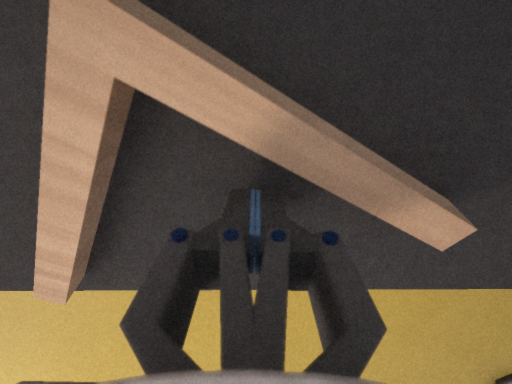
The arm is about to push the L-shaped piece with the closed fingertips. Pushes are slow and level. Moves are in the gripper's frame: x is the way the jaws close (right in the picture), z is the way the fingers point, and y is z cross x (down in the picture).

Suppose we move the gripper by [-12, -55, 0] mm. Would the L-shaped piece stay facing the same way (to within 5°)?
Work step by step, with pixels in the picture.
The push goes from [255, 209] to [214, 55].
In the picture, it goes mostly up.
The center of mass is at [185, 179]. Projected to the push's height, it's at [187, 174].
The push's line passes right of the center of mass.
Pushing up, right of the center of mass, turns it counterclockwise.
Answer: No.
